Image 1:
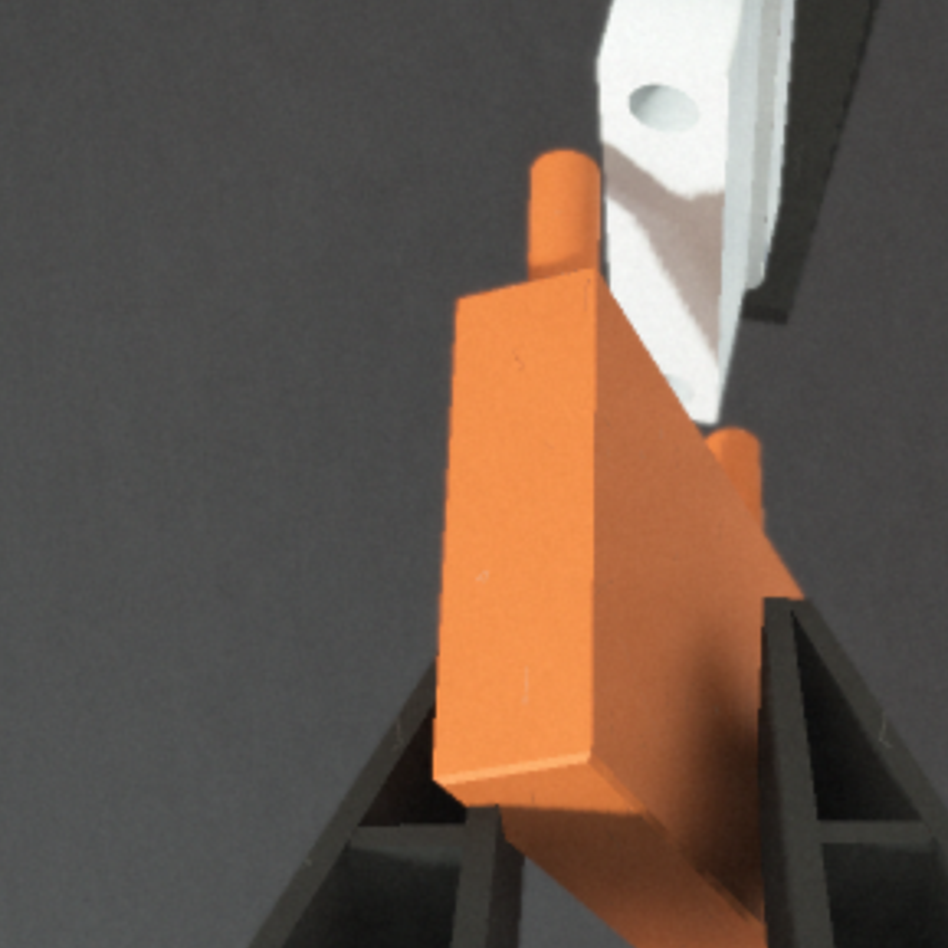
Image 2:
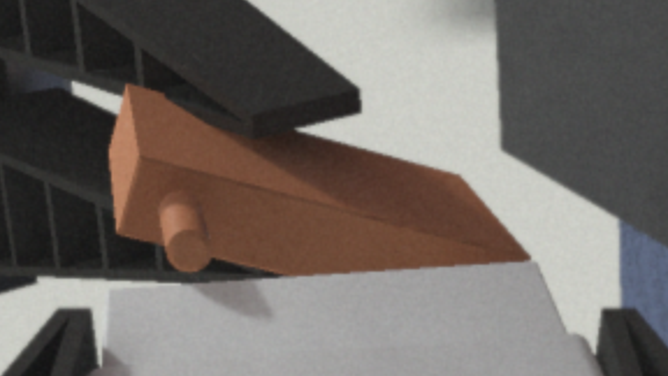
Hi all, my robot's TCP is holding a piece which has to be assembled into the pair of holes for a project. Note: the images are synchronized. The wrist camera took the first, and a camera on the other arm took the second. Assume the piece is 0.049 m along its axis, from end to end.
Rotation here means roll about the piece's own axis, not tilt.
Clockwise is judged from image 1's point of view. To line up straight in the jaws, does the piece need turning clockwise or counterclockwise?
clockwise
